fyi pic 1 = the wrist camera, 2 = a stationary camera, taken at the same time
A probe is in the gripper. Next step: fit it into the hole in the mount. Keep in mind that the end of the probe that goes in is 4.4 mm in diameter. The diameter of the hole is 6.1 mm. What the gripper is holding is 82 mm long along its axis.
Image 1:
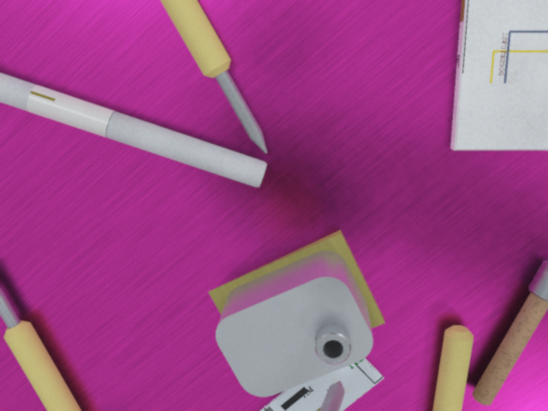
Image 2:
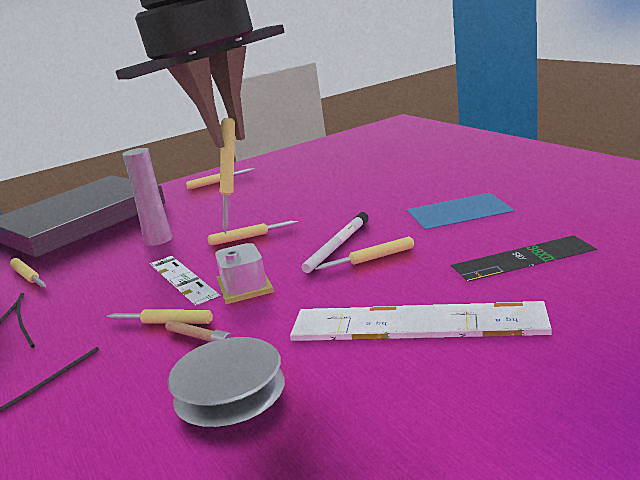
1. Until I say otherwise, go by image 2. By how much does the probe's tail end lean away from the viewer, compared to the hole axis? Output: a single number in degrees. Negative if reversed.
5
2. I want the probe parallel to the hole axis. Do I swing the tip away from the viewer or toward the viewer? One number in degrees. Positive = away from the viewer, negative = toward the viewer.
5
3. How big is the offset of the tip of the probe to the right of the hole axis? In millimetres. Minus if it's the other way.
-1.7
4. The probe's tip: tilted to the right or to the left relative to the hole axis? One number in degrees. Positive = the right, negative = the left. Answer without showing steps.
-13
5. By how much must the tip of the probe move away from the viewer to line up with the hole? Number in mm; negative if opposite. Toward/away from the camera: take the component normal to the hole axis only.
1.0
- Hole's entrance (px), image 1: (333, 349)
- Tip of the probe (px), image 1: (340, 381)
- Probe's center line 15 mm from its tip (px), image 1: (331, 404)
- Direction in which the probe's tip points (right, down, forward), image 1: [0.24, -0.10, 0.96]
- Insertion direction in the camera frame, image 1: [0.07, -0.29, 0.96]
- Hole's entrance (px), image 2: (231, 252)
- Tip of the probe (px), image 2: (225, 233)
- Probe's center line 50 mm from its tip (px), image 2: (227, 164)
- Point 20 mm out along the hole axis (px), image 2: (226, 227)
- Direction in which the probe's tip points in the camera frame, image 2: [-0.05, 0.98, 0.20]
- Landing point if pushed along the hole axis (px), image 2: (229, 253)
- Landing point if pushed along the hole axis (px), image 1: (338, 352)
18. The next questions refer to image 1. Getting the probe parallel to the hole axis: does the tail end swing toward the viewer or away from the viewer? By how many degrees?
Away, 11°
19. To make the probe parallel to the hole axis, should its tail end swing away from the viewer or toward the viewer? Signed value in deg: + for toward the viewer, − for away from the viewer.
-11
